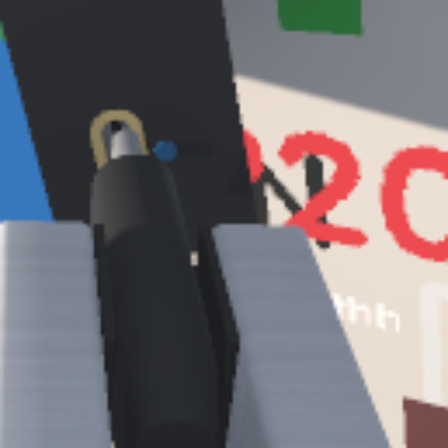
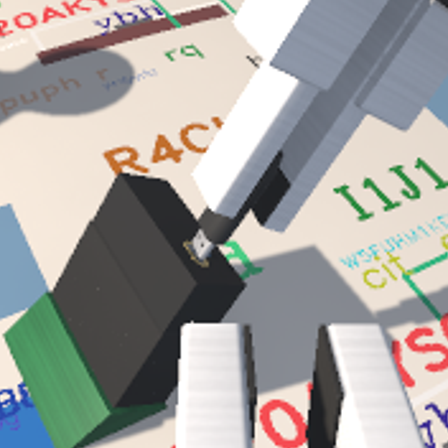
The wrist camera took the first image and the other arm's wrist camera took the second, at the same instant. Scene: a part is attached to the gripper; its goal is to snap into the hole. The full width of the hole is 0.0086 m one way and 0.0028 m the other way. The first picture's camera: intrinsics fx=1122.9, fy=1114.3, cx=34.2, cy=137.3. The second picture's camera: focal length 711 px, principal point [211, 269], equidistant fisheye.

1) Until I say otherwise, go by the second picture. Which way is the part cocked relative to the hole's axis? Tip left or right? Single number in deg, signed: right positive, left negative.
-2
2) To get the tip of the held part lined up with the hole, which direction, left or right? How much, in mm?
0.1 mm left
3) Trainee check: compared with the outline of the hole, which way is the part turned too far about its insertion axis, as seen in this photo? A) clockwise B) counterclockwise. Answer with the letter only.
A
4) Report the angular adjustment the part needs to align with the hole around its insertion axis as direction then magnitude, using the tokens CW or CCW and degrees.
CCW 14
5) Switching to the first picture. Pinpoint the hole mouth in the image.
[122, 158]
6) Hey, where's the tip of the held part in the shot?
[123, 165]
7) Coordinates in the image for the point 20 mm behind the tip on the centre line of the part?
[145, 297]
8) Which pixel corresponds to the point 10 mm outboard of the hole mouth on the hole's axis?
[130, 213]
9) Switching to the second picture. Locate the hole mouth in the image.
[195, 253]
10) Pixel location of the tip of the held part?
[198, 250]
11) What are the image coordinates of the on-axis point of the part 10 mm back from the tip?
[216, 224]
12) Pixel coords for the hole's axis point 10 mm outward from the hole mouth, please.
[213, 226]
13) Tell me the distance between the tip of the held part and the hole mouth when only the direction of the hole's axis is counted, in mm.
1.3
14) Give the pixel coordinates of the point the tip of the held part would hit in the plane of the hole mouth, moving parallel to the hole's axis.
[196, 253]
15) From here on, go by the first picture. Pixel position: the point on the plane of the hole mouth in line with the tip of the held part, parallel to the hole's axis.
[122, 158]
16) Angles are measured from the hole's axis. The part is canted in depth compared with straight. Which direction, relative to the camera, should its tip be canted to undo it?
Away from the camera
